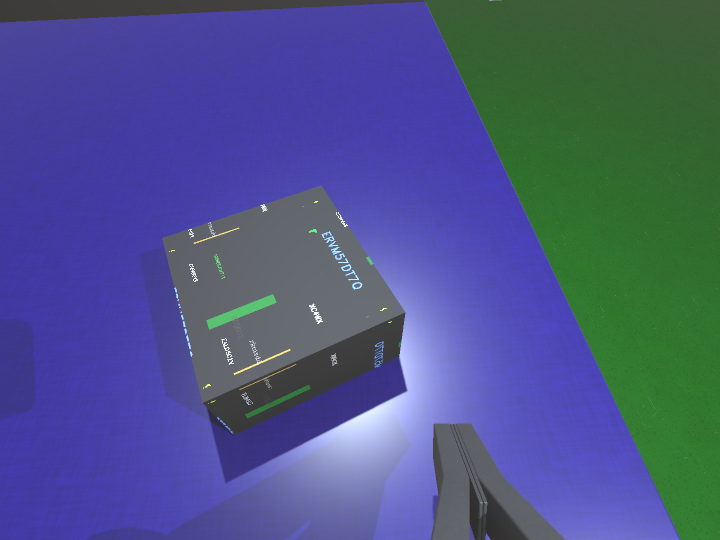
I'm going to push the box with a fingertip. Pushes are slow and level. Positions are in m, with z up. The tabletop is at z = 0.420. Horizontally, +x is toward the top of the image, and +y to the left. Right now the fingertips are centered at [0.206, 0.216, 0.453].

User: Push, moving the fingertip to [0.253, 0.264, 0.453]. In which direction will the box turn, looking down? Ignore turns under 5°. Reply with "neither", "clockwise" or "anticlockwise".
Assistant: neither
